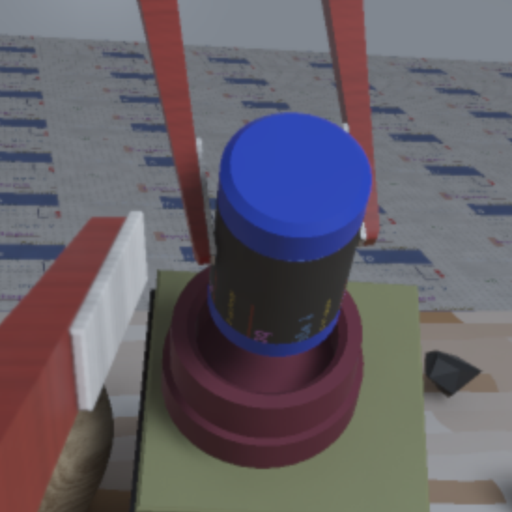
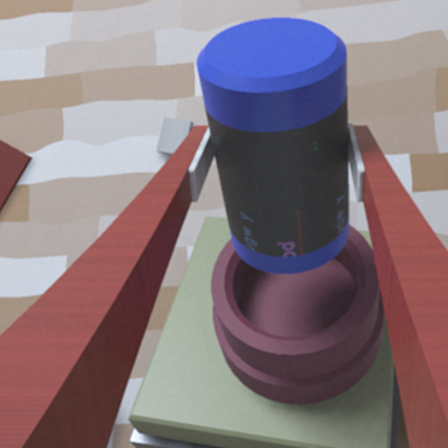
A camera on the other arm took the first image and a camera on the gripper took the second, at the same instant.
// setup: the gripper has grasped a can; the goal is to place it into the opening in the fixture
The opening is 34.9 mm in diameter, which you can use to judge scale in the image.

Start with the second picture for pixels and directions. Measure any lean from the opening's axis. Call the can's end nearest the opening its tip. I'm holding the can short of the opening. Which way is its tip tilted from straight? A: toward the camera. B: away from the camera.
A

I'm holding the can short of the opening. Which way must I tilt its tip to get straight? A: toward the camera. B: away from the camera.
B

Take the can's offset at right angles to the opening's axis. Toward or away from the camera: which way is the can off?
Away from the camera

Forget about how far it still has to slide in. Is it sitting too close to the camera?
No

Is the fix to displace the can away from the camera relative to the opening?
No
